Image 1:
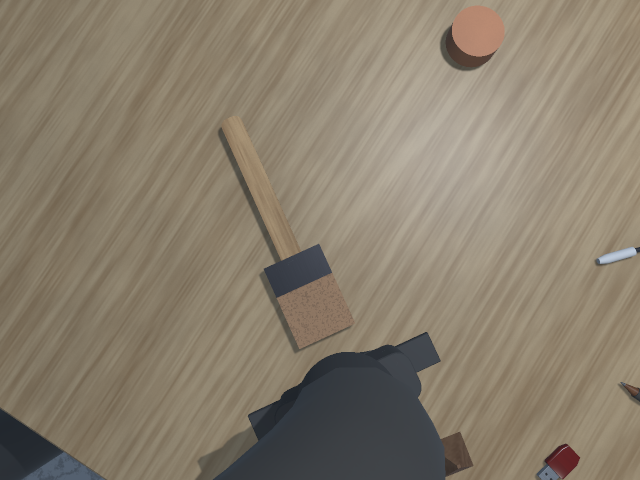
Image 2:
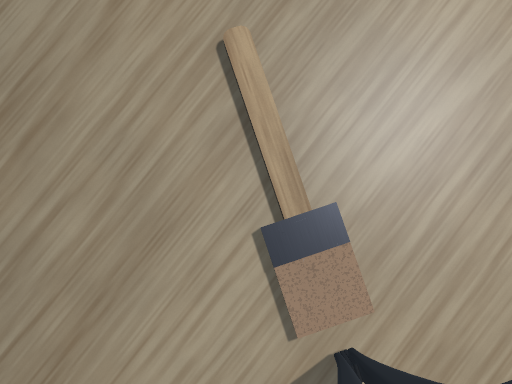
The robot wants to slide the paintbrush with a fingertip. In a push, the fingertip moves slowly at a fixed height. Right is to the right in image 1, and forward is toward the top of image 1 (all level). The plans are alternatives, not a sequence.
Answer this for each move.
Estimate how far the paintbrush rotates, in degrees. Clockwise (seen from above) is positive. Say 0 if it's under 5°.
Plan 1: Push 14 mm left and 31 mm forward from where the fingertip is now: 0
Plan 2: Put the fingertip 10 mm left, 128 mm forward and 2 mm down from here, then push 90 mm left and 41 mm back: -44
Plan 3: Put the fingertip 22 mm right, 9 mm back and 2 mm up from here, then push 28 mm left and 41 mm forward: 0
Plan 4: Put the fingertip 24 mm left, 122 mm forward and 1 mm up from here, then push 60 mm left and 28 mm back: -34
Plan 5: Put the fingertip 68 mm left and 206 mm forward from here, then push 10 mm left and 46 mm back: -10
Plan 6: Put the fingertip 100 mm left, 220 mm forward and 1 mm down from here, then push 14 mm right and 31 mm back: 0
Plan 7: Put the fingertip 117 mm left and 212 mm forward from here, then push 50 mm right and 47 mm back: 8
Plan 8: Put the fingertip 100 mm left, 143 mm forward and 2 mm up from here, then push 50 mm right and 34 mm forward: 20
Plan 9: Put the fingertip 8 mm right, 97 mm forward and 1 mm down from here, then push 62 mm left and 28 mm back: 24
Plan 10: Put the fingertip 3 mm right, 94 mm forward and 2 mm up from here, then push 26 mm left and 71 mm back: 19
